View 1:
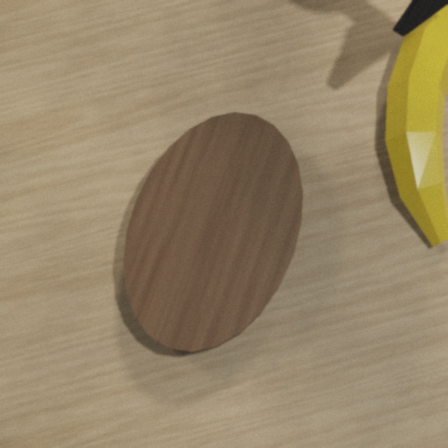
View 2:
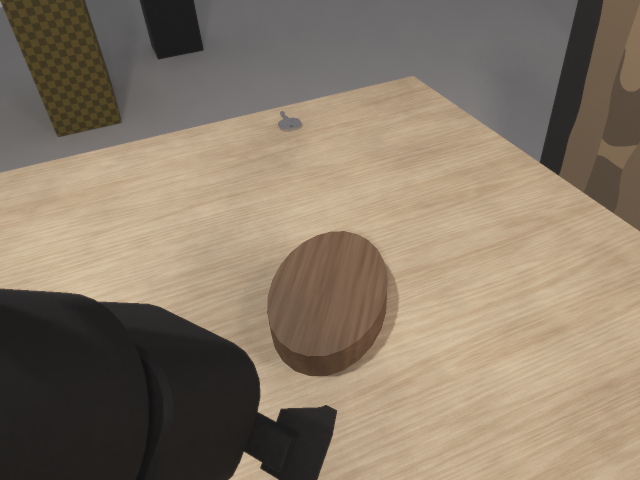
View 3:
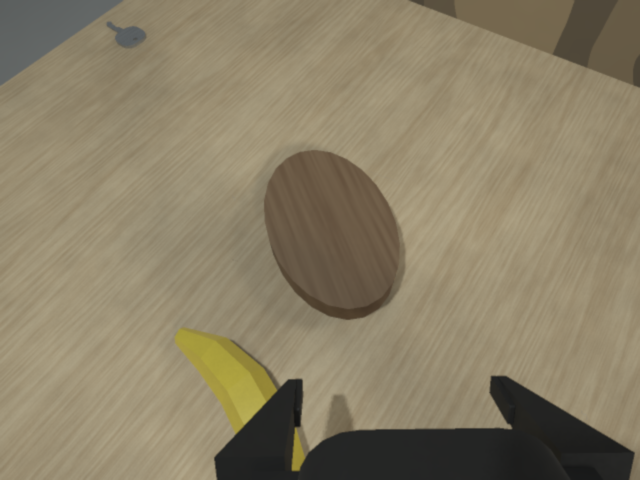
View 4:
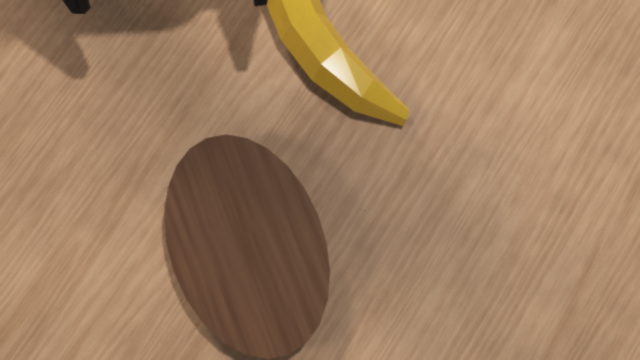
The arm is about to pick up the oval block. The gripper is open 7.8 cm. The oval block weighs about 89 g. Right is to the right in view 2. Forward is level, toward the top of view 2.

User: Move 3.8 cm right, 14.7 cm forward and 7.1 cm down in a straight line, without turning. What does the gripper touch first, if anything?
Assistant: The oval block
